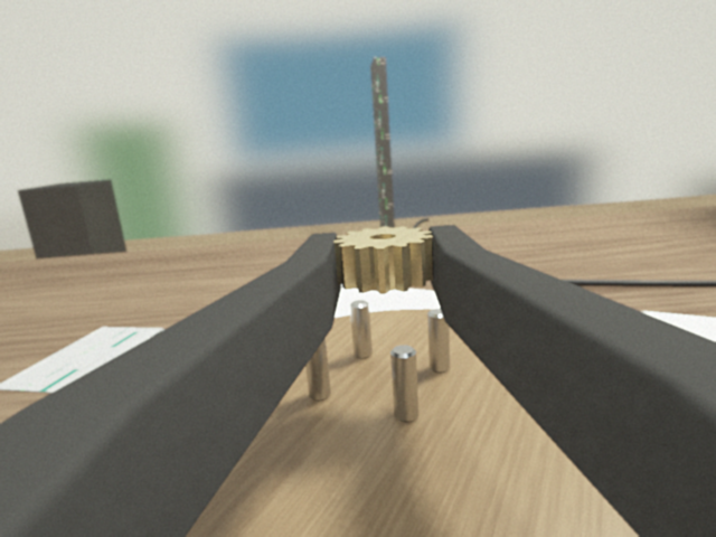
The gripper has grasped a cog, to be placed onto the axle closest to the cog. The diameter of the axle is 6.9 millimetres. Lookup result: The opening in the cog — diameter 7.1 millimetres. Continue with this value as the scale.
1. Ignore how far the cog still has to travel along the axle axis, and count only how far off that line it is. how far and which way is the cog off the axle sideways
4 mm left

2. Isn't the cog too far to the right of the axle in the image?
No

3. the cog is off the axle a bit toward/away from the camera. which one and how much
away, 7 mm
